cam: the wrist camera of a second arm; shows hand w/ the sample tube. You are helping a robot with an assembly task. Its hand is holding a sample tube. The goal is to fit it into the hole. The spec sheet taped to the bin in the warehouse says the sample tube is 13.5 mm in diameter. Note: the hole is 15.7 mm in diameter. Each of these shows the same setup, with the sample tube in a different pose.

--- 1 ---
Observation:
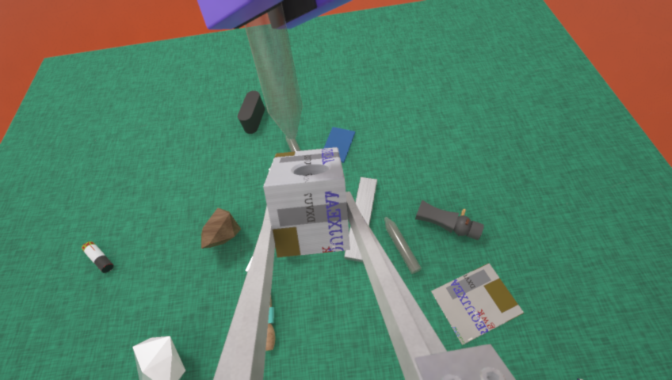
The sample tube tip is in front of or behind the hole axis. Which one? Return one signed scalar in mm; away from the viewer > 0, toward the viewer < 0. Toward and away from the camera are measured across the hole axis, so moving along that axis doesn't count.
-4.3
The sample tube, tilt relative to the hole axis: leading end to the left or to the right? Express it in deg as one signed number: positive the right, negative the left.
4.5
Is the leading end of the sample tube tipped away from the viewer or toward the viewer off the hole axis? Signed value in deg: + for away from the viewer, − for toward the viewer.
9.2
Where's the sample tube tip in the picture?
(292, 137)
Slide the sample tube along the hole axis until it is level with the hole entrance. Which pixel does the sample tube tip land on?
(297, 173)
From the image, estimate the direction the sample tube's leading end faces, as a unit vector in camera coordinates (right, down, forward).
[0.14, 0.82, 0.56]
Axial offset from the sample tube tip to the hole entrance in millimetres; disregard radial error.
15.6 mm

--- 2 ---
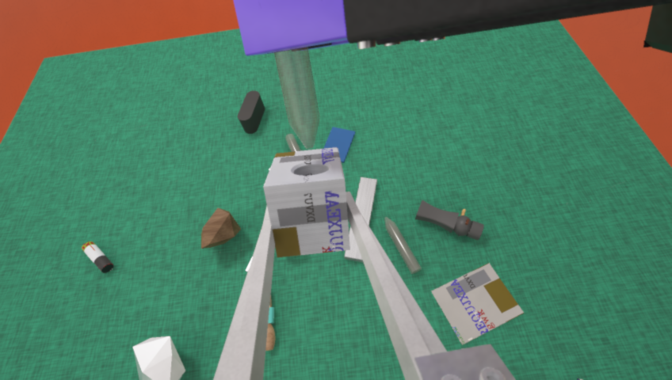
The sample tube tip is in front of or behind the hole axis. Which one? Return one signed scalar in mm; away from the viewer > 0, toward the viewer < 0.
4.7
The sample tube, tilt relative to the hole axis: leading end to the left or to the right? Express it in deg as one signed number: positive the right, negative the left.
3.8
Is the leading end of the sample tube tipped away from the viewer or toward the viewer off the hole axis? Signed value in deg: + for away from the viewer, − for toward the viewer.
-1.2
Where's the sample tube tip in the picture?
(309, 147)
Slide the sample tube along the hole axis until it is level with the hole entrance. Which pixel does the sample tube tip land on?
(311, 164)
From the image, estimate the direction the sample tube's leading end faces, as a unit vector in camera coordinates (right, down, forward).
[0.15, 0.91, 0.39]
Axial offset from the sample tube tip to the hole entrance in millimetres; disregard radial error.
7.9 mm

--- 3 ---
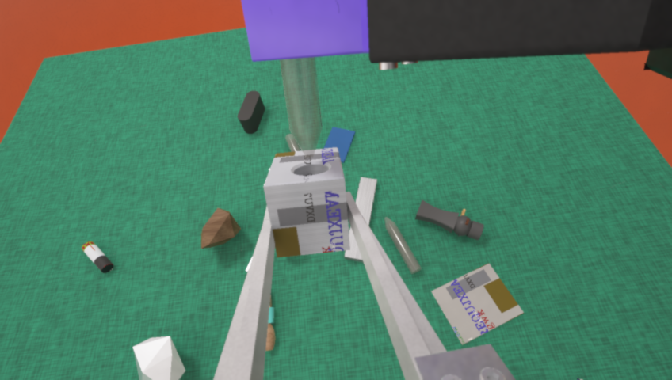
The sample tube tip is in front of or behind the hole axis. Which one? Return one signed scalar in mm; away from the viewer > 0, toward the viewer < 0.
0.0
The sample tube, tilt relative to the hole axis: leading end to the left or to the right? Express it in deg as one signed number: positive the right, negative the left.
0.0
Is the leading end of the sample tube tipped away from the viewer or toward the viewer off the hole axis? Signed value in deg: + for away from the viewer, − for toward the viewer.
0.0
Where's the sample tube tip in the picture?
(309, 156)
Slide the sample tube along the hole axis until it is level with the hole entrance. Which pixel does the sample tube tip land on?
(311, 167)
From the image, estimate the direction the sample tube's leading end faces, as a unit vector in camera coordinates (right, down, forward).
[0.08, 0.91, 0.41]
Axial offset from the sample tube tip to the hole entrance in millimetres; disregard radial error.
5.3 mm

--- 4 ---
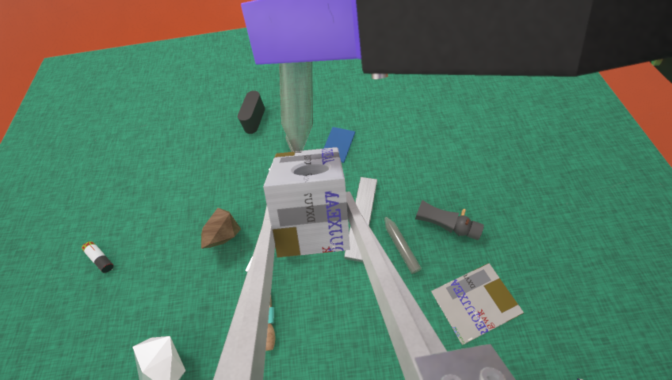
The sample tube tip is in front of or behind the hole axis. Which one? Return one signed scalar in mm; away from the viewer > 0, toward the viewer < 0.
2.9
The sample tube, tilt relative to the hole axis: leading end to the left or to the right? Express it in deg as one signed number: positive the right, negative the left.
-6.4
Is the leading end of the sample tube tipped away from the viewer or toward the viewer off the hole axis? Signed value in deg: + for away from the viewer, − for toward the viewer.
-8.3
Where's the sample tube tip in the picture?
(298, 152)
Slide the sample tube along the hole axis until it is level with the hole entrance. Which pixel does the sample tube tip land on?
(300, 167)
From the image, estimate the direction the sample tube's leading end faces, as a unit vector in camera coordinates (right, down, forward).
[-0.01, 0.96, 0.26]
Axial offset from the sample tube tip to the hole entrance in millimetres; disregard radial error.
6.9 mm
